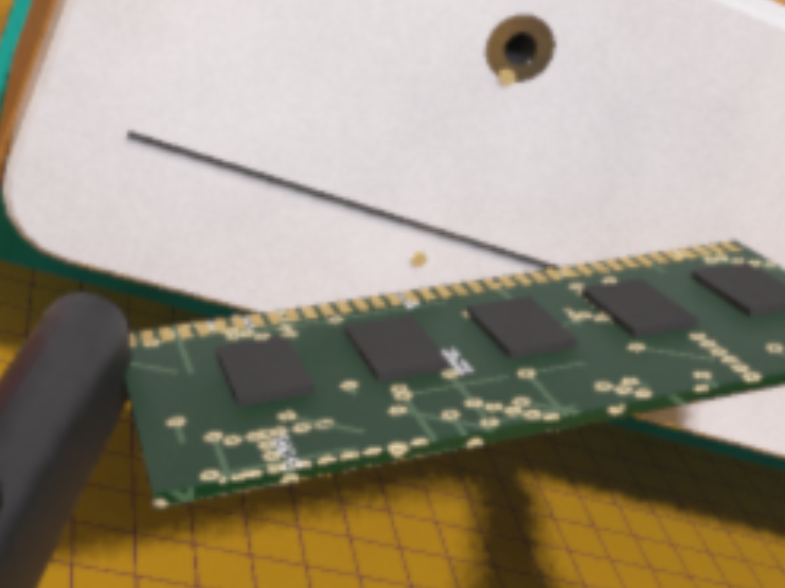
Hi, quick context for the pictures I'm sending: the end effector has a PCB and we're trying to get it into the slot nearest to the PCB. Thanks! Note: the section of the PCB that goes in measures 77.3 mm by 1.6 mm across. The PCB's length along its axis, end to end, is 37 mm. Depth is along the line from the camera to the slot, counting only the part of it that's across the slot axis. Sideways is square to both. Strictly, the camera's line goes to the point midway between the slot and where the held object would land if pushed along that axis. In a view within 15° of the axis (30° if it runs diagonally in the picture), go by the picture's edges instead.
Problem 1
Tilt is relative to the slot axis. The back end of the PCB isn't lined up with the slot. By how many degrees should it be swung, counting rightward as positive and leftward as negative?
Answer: -9°
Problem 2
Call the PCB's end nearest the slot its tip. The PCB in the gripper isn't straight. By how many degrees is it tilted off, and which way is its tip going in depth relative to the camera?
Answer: 7°, tip away from the camera
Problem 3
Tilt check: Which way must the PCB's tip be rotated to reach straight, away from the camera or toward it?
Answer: The tip must be rotated 7° toward the camera.
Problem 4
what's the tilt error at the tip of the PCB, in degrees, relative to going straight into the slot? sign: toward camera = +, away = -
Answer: -7°
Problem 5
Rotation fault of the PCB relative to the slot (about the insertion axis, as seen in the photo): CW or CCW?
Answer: CCW
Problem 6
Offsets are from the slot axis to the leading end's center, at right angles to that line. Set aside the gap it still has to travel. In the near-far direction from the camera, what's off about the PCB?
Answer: It's too far from the camera.
